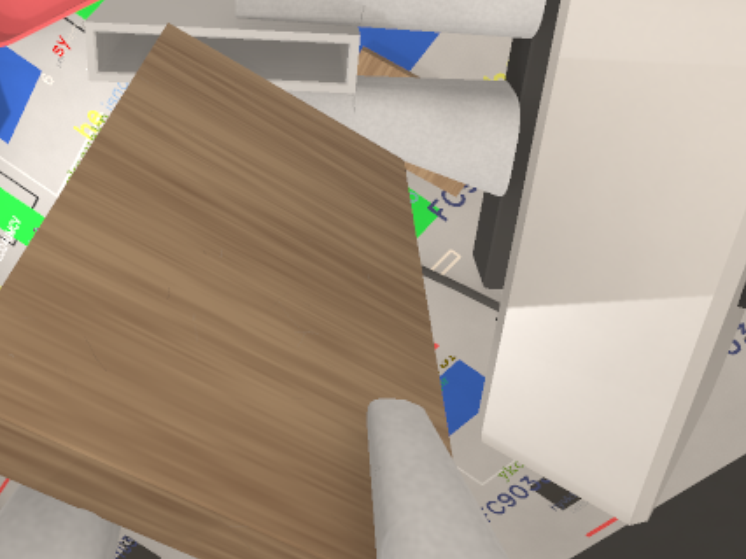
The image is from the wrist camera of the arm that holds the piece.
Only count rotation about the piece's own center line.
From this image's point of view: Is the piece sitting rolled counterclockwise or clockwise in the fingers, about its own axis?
Clockwise
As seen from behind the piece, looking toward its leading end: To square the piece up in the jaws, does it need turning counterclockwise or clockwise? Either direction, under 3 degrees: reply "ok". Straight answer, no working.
Counterclockwise
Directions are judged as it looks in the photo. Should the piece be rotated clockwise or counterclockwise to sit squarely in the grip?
Counterclockwise
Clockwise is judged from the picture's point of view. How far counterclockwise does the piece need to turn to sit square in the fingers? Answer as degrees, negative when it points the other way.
28
